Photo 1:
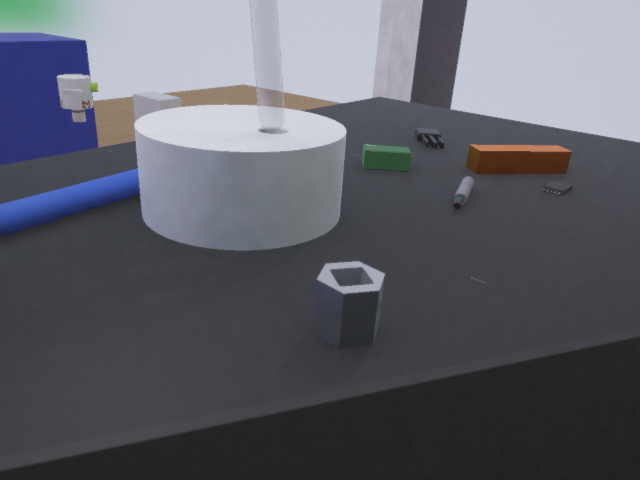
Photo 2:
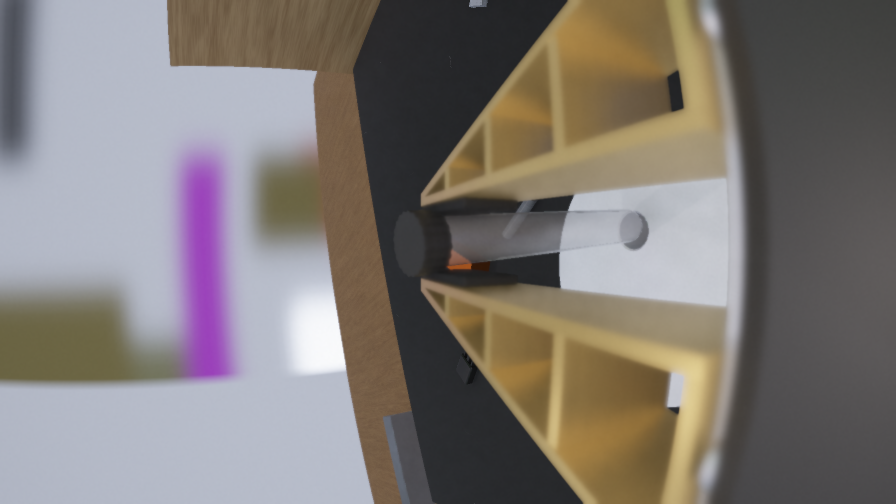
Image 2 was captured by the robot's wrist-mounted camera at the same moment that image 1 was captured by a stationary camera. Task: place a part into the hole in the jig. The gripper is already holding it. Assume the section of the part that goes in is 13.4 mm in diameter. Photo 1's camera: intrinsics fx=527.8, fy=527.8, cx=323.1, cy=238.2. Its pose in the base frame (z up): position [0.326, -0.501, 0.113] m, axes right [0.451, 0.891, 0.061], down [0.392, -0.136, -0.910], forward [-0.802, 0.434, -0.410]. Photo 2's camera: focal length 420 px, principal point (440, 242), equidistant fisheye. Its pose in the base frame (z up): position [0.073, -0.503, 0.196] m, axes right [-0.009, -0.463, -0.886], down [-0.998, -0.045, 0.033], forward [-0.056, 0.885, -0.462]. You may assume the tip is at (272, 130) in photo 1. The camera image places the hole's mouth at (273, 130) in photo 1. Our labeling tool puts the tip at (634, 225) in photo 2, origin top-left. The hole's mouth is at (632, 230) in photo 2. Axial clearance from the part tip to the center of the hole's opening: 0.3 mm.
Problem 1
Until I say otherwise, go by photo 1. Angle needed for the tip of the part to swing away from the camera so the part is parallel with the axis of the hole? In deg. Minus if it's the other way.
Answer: 0.0
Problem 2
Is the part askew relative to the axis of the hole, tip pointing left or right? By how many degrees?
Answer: right, 5.3°
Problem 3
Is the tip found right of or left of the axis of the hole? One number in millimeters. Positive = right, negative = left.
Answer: 0
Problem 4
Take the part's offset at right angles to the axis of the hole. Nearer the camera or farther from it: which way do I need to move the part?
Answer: Farther from it.
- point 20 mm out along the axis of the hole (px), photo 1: (274, 91)
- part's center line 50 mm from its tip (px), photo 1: (265, 28)
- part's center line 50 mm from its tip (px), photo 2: (556, 231)
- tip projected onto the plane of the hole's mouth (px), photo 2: (634, 225)
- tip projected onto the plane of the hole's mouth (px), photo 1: (272, 131)
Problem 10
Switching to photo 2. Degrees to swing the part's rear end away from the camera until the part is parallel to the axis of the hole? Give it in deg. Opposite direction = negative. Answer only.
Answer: 4.9
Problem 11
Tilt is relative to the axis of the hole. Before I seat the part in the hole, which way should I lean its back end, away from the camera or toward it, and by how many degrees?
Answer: Away from the camera, by 4.9 degrees.
